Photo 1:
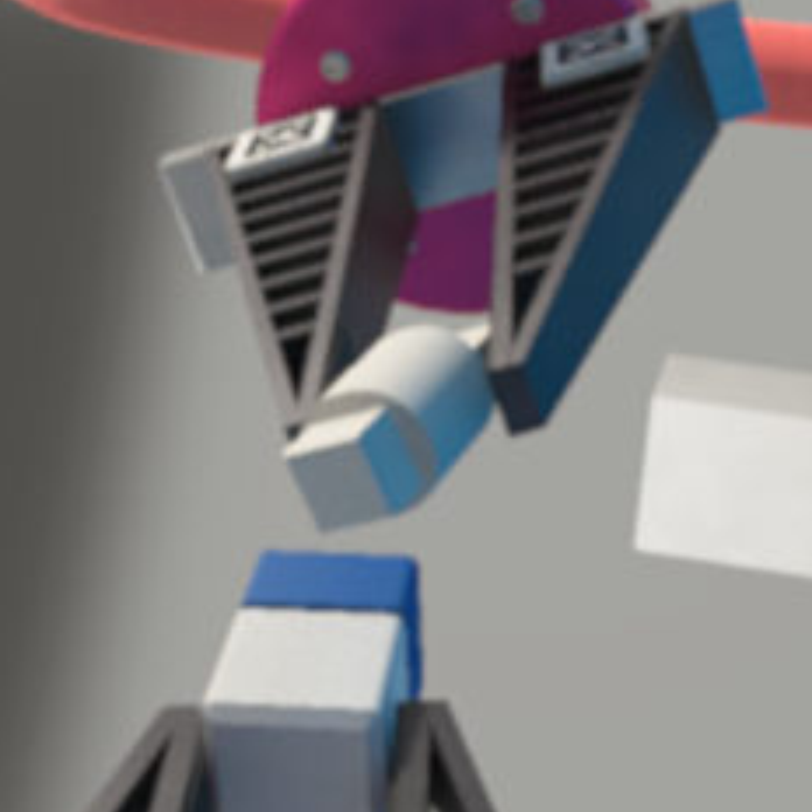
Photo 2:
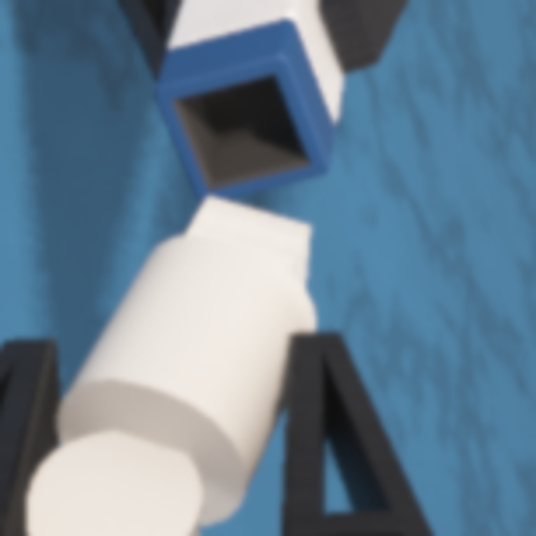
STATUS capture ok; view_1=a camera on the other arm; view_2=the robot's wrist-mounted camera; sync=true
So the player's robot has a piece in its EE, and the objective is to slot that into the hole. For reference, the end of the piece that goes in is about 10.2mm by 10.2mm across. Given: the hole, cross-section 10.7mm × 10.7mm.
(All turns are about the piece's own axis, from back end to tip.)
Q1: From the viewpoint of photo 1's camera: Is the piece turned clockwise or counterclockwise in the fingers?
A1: counterclockwise
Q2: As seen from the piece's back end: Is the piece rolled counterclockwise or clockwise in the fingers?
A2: clockwise
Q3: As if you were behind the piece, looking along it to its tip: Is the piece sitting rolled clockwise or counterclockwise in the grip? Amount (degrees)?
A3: 6.0° clockwise
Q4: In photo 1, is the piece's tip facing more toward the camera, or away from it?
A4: toward
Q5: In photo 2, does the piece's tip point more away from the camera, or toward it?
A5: away
